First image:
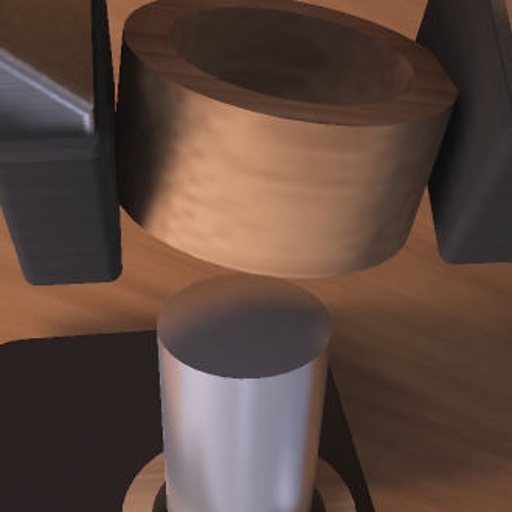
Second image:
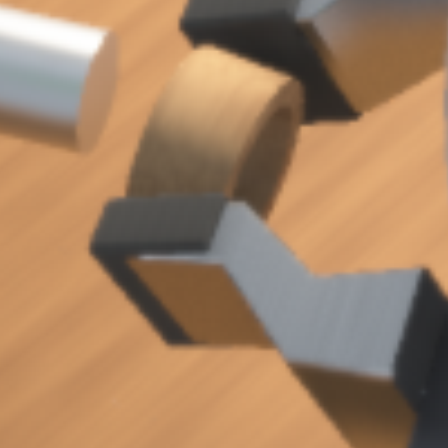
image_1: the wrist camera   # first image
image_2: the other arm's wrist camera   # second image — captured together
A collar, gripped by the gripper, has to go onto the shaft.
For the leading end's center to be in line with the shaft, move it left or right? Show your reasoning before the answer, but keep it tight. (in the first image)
Leading end at [261, 196], shaft at [244, 322]
Gap along the axis ≈ 10.9 mm
Pushed straight on, it lands at [257, 292]
Its miss has a component of 11.9 px right
Scale that way ≈ 9.75 px/mm
Offset = 11.9 / 9.75 = 1.2 mm
Answer: Left
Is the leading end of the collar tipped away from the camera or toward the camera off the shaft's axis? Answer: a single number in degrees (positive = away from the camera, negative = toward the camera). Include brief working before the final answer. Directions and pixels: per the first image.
If it were straight, the collar would be seen about 62° from end-on
It's seen about 64° from end-on
Its tail end leans 64 - 62 = 2° away from the camera, so its leading end points toward the camera
Answer: -2
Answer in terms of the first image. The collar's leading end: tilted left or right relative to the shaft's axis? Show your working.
Leading end at [261, 196]
10 mm back along its center line: [283, 92]
If it were straight, that would be at [265, 92]
The difference has a component of 17.8 px right
At about 11.38 px/mm, that's 17.8 / 11.38 = 1.6 mm
Its tail end leans asin(1.6 / 10) = 9° that way, so its leading end points left
Answer: Left
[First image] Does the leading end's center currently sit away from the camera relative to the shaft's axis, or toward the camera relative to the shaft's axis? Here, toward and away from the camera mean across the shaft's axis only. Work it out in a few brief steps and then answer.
The first image: leading end at [261, 196], shaft at [244, 322]
The second image: leading end at [171, 143], shaft at [98, 93]
Let g be the gap along the axis, d the offset away from the first image's camera, and s the offset to the right in the first image
s ≈ 1.2 mm
In the first image it looks 12.0 mm out along the axis: 0.81 g + 0.59 d = 12.0
In the second image it looks 4.5 mm across the axis (down is positive): 0.66 d + 0.75 s = 4.5
Solving: g = 10.8 mm, d = 5.5 mm
Answer: Away
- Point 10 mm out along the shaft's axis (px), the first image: [246, 234]
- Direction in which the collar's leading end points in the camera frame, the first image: [-0.14, 0.71, 0.69]
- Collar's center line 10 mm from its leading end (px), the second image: [236, 169]
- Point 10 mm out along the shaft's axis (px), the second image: [167, 109]
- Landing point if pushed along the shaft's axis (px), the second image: [97, 126]
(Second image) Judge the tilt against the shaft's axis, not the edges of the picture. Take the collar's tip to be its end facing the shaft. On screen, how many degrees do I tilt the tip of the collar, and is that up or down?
8°, down
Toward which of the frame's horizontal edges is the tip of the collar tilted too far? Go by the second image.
Toward the top edge
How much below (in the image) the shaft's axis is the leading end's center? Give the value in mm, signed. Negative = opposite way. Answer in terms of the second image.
4.5
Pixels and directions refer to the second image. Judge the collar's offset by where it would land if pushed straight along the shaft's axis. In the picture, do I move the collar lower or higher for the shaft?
Move it higher in the picture.
